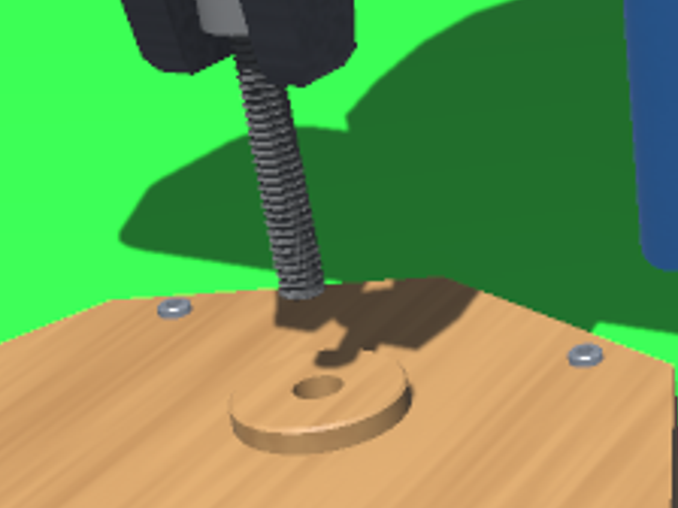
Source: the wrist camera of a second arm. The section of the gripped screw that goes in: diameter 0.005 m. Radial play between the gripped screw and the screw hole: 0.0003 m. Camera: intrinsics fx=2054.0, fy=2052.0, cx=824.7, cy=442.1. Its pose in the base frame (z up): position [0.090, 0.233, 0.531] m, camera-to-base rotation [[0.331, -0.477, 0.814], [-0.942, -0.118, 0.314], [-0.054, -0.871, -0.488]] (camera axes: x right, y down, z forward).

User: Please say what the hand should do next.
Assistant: It's lined up and straight, so guide it straight in.
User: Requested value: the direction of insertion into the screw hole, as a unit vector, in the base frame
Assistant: [0.00, 0.00, -1.00]
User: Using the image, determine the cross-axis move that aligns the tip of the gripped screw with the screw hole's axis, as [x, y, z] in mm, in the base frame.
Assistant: [-0.5, 0.2, 0.0]
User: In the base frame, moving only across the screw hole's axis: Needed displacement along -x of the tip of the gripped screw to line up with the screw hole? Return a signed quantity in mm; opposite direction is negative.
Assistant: 0
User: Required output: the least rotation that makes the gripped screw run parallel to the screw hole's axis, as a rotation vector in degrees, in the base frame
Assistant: [0, 0, 0]
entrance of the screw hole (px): [318, 387]
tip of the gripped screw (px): [303, 291]
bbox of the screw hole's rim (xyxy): [292, 375, 343, 399]
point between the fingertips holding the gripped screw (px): [251, 68]
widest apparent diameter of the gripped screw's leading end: 46 px
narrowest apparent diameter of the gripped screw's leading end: 18 px
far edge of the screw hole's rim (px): [315, 376]
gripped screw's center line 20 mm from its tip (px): [268, 113]
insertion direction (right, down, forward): [0.05, 0.87, 0.49]
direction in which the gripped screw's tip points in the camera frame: [0.05, 0.87, 0.49]
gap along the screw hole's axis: 11 mm
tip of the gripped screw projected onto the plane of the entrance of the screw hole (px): [321, 385]
